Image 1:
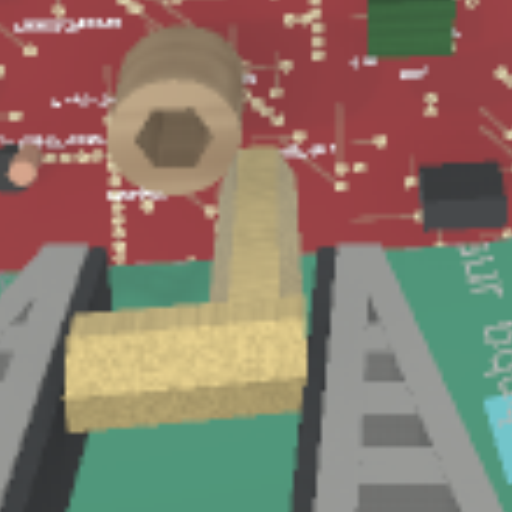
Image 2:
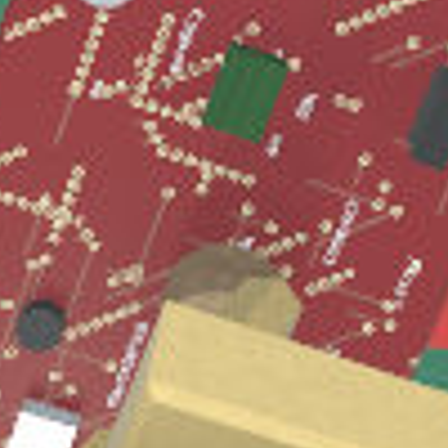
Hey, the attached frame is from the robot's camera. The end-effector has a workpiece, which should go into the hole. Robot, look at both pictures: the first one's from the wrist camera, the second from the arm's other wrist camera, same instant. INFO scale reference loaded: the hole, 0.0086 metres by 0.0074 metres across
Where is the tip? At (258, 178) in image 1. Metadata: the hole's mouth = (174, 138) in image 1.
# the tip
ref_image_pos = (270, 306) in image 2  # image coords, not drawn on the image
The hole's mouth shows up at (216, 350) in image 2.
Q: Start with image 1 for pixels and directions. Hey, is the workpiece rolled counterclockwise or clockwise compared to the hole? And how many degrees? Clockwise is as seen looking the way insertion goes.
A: 0°
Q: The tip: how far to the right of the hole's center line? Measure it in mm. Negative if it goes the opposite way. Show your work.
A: Tip at (258, 178), hole at (174, 138)
Gap along the axis ≈ 3.1 mm
Pushed straight in, it lands at (259, 159)
Its miss has a component of 87.4 px right
Scale that way ≈ 9.2 px/mm
Offset = 87.4 / 9.2 = 9.5 mm
Answer: 9.5
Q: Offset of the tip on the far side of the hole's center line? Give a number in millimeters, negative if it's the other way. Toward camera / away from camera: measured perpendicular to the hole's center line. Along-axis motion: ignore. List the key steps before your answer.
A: Image 1: tip at (258, 178), hole at (174, 138)
Image 2: tip at (270, 306), hole at (216, 350)
Let g be the gap along the axis, d the offset away from image 1's camera, and s the offset to the right in image 1
s ≈ 9.5 mm
In image 1 it looks 3.2 mm out along the axis: 0.6 g + 0.8 d - 0.04 s = 3.2
In image 2 it looks 5.3 mm across the axis (right is positive): 0.94 d + 0.35 s = 5.3
Solving: g = 3.2 mm, d = 2.1 mm
Answer: 2.1
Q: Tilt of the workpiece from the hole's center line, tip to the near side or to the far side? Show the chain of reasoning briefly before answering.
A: If it were straight, the workpiece would be seen about 38° from end-on
It's seen about 19° from end-on
Its back end leans 38 - 19 = 19° to the near side, so its tip points to the far side
Answer: far side
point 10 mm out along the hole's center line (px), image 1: (164, 201)
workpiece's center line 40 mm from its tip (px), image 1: (254, 357)
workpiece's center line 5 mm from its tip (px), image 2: (254, 325)
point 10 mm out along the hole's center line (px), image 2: (208, 406)
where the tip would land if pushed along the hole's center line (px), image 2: (271, 290)
